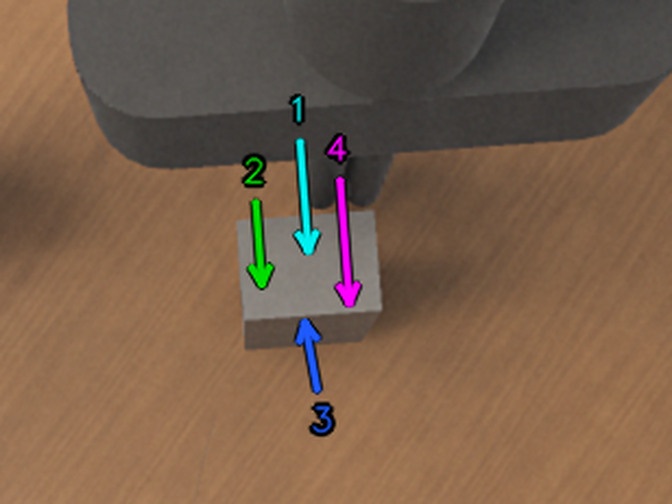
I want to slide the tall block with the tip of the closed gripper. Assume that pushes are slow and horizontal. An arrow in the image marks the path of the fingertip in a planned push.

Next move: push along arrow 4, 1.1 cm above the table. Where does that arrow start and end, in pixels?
From [340, 180] to [349, 302]

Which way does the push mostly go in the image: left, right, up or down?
down

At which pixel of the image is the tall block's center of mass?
[304, 286]

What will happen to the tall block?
It slides, and turns clockwise by about 50° (seen from above).
